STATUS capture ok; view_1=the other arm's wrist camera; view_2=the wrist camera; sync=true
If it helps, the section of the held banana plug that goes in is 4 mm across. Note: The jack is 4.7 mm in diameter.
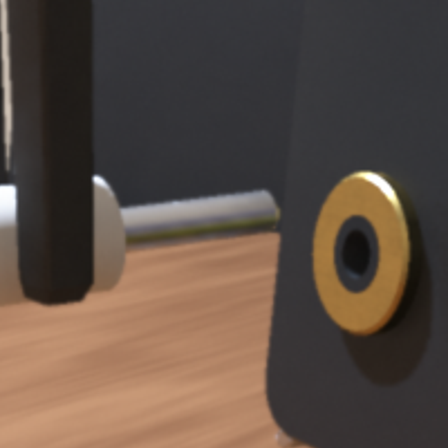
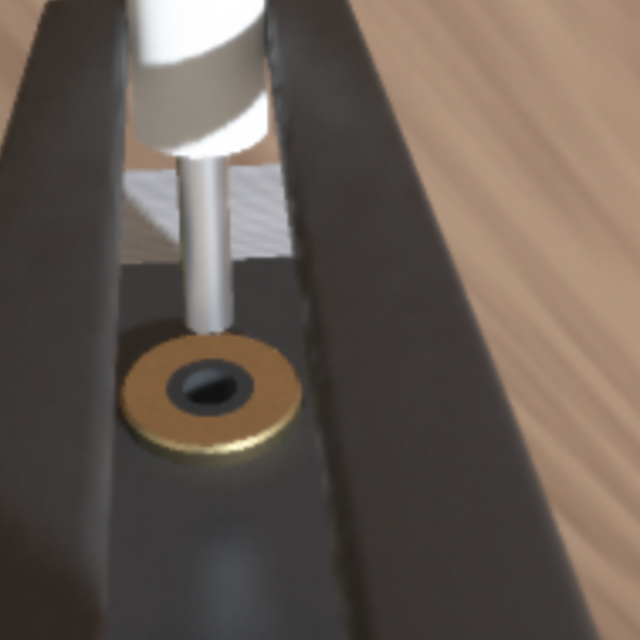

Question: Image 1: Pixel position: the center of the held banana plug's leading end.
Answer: (270, 211)

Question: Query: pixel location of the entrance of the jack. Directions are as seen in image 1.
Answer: (356, 253)

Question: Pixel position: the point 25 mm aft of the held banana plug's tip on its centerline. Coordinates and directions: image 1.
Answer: (27, 243)

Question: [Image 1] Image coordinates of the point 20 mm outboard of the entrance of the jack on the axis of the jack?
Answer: (177, 250)

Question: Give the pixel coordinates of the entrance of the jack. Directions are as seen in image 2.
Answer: (210, 387)

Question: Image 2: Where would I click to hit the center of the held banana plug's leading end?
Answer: (209, 326)

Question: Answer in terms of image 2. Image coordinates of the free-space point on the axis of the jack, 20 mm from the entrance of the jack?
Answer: (198, 201)

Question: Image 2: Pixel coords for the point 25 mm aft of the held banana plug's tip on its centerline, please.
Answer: (197, 43)

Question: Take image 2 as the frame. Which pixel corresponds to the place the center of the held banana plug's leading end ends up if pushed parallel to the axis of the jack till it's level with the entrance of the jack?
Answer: (214, 417)

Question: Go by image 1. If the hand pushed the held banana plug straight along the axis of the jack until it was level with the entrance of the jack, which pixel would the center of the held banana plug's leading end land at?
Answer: (359, 214)

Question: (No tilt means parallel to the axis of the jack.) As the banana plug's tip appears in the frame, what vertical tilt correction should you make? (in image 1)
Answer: Tip tilted down

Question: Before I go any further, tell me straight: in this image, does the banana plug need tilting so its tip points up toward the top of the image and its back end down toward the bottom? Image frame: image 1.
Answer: No

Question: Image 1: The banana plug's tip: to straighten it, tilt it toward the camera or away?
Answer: Away, by 2°.

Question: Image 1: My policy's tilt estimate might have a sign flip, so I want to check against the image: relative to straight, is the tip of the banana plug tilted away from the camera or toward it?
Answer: The tip is tilted toward the camera.

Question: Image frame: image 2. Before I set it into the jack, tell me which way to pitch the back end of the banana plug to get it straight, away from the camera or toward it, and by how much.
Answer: Toward the camera by 8°

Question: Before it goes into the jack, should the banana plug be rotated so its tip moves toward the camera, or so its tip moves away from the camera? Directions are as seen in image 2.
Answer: It should be rotated so its tip moves away from the camera.

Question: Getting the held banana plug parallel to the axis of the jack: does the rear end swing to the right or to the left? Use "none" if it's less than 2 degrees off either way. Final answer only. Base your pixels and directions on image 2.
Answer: none
